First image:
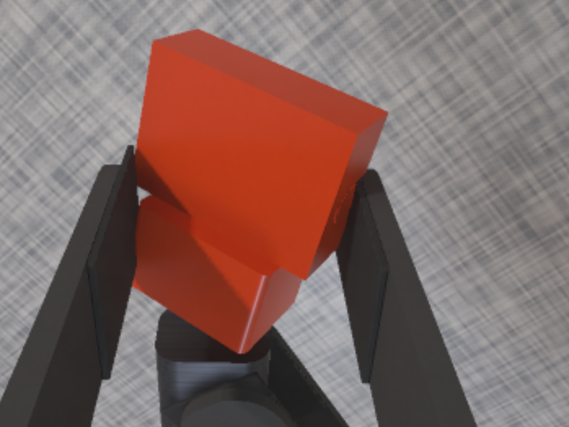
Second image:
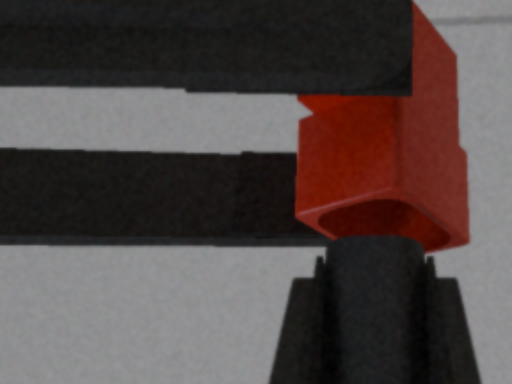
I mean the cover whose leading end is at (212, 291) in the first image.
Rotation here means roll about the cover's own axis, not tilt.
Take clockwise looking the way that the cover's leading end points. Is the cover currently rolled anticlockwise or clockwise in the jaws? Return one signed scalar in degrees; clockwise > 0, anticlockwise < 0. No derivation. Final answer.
+32
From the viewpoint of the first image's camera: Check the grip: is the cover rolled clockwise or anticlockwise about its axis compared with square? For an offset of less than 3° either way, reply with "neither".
clockwise
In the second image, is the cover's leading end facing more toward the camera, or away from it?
toward
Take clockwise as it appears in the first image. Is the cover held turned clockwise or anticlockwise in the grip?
clockwise
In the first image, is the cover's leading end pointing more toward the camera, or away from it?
away
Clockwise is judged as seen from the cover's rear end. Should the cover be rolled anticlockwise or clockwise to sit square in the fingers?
anticlockwise
